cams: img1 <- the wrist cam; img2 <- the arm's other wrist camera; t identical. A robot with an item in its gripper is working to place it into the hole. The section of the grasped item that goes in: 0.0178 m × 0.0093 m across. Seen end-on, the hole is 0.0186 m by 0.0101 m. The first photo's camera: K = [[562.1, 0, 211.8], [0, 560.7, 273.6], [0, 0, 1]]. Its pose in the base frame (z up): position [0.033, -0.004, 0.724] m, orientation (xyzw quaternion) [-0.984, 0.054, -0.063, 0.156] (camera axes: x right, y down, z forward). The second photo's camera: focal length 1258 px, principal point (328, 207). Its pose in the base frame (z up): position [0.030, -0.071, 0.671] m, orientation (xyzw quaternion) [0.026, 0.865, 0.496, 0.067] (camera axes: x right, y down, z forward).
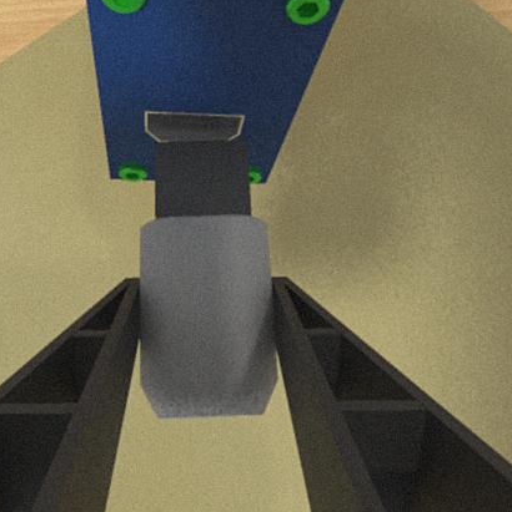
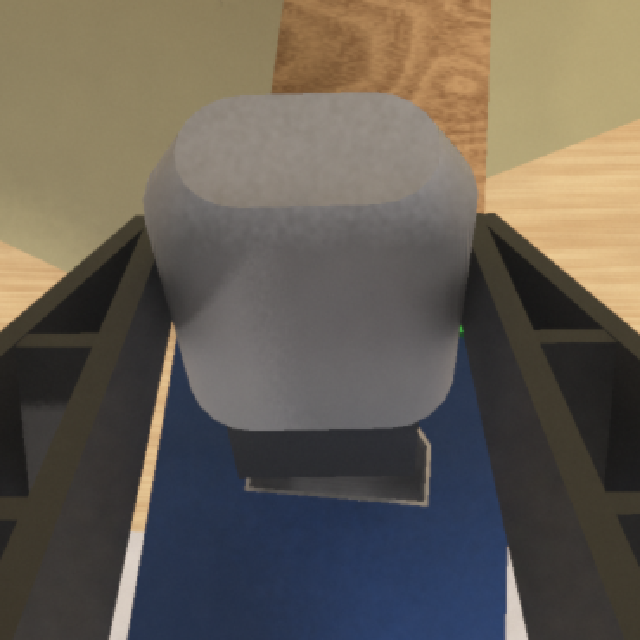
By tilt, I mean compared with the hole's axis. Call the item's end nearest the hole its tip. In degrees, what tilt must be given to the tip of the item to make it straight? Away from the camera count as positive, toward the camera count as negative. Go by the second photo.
+2°
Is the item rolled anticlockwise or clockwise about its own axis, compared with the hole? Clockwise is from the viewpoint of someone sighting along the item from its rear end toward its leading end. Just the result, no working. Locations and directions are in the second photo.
Anticlockwise
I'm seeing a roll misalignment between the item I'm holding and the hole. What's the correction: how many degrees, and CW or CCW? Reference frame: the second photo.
6° CW
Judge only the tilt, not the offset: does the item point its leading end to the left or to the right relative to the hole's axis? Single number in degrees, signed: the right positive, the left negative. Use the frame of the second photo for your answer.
1
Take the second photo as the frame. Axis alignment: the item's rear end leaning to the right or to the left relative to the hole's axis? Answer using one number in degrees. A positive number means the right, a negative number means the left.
-1
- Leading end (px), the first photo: (201, 151)
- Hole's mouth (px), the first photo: (193, 129)
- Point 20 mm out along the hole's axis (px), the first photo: (194, 219)
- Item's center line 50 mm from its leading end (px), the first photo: (210, 408)
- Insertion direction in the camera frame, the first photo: [-0.02, -0.95, 0.31]
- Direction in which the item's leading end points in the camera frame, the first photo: [-0.04, -0.96, 0.27]
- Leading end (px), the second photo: (325, 434)
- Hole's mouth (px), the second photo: (340, 448)
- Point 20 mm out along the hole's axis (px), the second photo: (340, 377)
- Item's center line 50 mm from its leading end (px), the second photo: (308, 160)
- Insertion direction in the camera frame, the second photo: [0.01, 0.50, 0.86]
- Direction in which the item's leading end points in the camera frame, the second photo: [0.02, 0.54, 0.84]
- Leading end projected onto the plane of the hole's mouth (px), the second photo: (326, 452)
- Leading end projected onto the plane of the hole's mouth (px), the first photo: (200, 127)
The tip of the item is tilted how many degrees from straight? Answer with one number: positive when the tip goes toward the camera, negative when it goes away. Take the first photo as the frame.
+2°
